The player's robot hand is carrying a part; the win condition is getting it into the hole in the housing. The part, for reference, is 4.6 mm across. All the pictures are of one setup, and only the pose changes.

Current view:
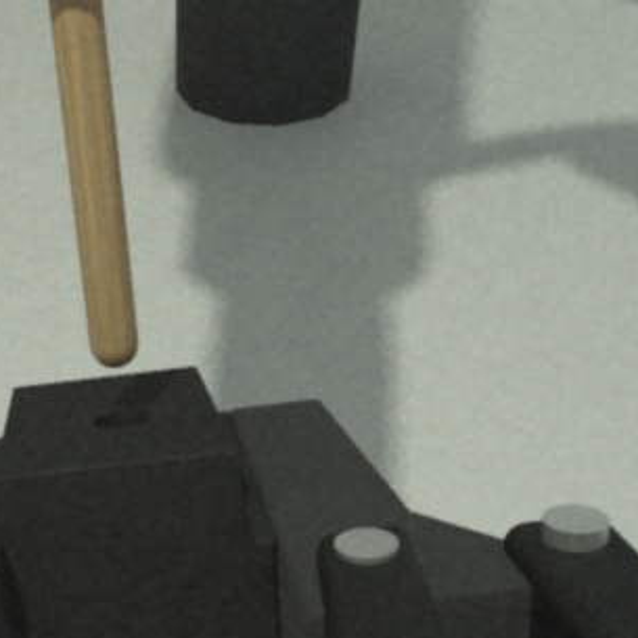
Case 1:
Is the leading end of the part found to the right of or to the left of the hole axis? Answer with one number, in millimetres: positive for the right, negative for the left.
0
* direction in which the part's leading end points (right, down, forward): [0.11, 0.94, 0.32]

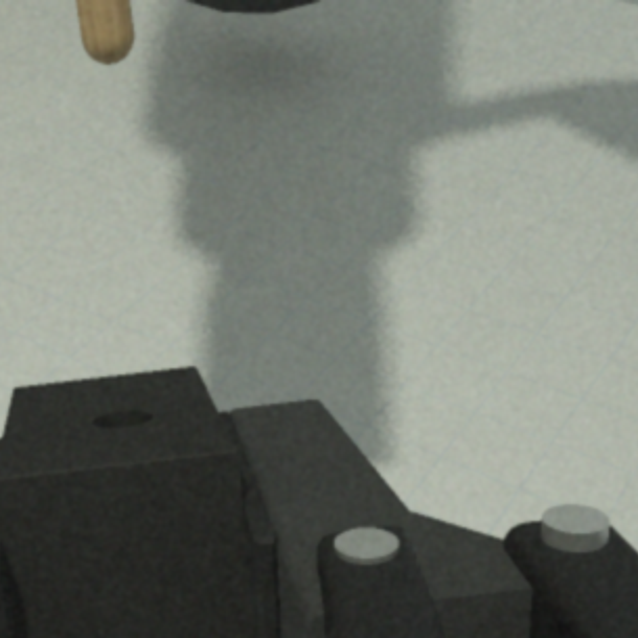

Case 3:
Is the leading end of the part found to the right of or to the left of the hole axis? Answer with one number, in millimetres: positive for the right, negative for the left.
3
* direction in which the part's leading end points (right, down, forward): [0.15, 0.92, 0.37]

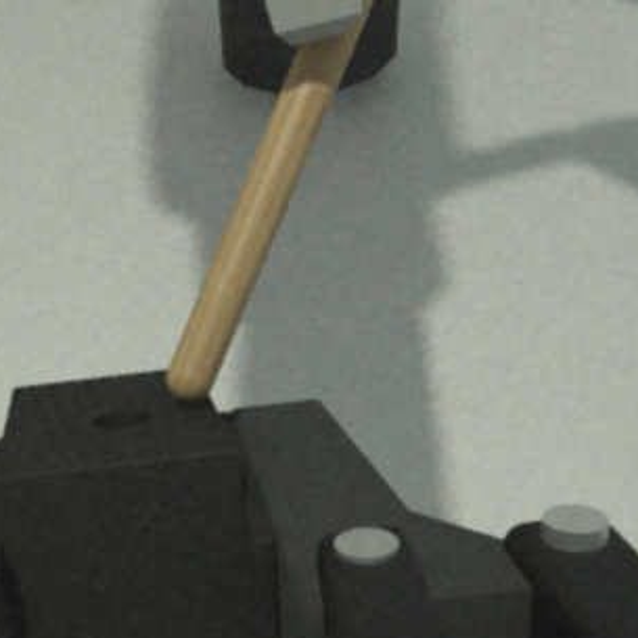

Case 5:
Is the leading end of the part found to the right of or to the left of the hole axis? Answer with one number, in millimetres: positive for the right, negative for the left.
6
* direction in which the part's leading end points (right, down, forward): [-0.37, 0.92, 0.12]

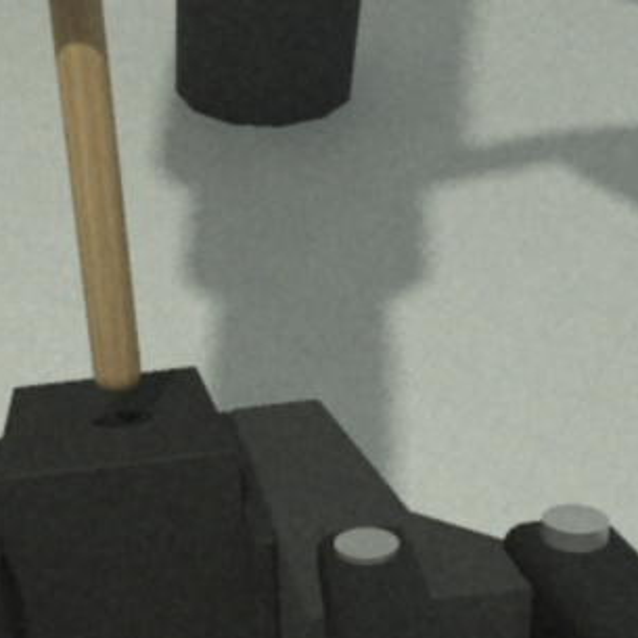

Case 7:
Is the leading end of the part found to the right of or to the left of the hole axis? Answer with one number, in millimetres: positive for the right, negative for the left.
0
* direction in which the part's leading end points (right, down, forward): [0.11, 0.94, 0.32]

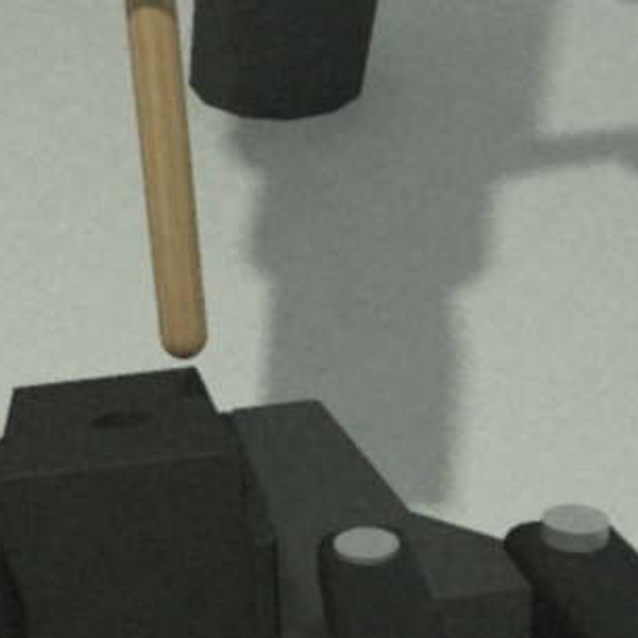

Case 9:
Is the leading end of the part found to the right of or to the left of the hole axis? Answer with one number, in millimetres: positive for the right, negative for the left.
7
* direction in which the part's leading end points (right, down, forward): [0.12, 0.95, 0.29]

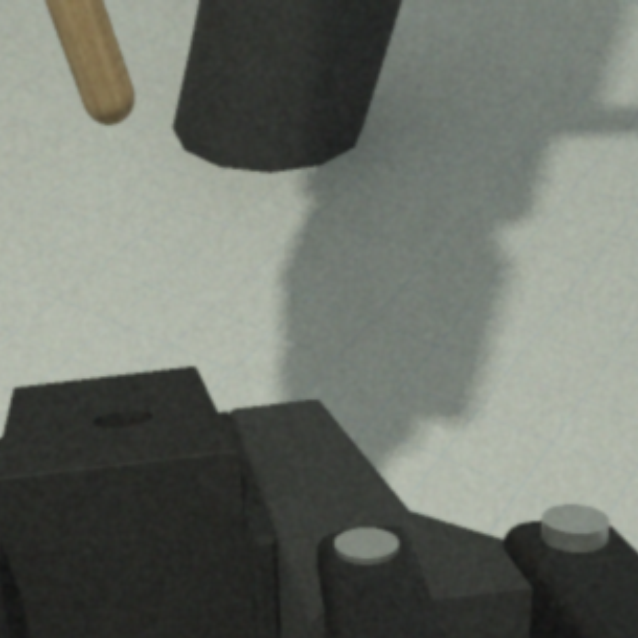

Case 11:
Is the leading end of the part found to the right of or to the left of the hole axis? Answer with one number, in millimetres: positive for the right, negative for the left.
2
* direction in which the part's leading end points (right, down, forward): [0.35, 0.82, 0.45]

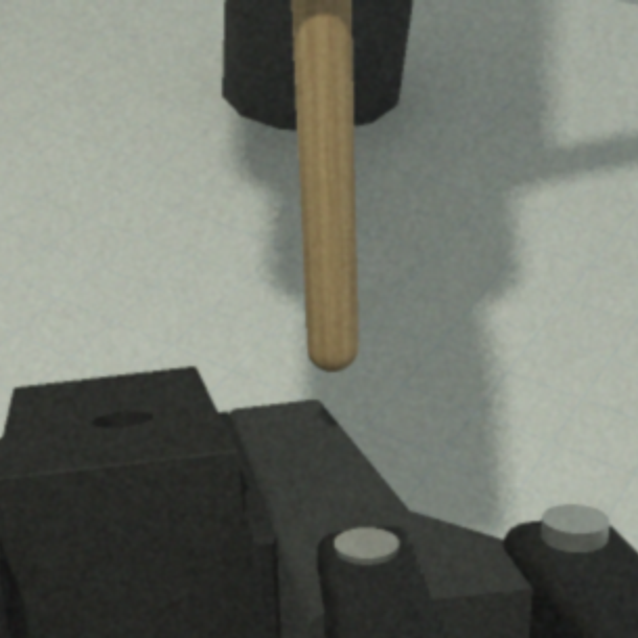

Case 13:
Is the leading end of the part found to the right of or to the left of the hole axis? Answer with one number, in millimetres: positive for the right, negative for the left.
20
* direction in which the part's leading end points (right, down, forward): [0.11, 0.91, 0.39]
